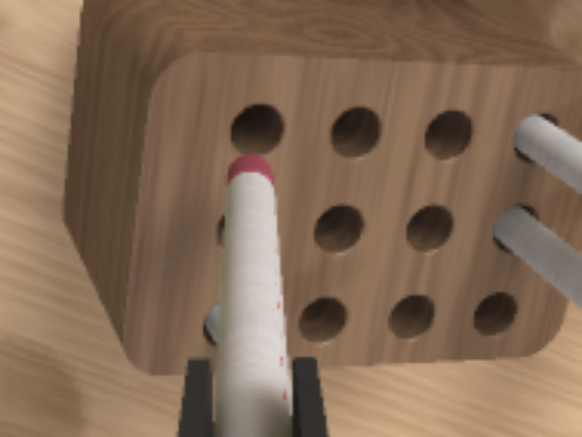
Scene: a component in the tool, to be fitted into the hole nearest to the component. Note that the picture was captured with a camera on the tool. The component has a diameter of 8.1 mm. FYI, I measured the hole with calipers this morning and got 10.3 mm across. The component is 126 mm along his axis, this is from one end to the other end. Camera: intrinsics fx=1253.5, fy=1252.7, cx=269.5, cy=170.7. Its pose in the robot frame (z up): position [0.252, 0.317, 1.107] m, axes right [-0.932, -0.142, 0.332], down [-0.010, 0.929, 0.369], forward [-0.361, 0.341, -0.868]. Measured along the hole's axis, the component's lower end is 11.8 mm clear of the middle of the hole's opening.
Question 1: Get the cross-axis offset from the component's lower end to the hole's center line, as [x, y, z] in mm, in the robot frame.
[-4.9, -3.8, 0.0]
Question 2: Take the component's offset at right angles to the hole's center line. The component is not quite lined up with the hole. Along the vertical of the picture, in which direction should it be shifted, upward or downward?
Upward
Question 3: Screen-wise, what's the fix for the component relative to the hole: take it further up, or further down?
Take it further up on the screen.
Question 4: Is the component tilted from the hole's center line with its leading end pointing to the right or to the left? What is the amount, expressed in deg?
right, 18 deg
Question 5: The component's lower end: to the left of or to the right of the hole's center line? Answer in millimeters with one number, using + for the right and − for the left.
-5.5
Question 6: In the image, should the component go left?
No
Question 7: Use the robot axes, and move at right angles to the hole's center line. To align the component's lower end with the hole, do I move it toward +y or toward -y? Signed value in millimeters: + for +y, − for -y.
-3.8
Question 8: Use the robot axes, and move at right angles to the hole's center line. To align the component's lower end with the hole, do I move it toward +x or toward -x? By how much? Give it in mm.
-x, 4.9 mm
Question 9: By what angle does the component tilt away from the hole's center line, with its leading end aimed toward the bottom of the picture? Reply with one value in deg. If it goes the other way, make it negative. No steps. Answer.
8
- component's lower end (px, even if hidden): [250, 174]
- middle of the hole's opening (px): [257, 131]
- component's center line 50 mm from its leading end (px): [251, 273]
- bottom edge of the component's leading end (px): [250, 191]
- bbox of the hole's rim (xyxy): [231, 105, 284, 157]
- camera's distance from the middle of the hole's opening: 23.0 cm
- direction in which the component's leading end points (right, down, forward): [-0.02, -0.27, 0.96]
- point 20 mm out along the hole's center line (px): [295, 172]
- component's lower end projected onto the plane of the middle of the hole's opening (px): [229, 150]
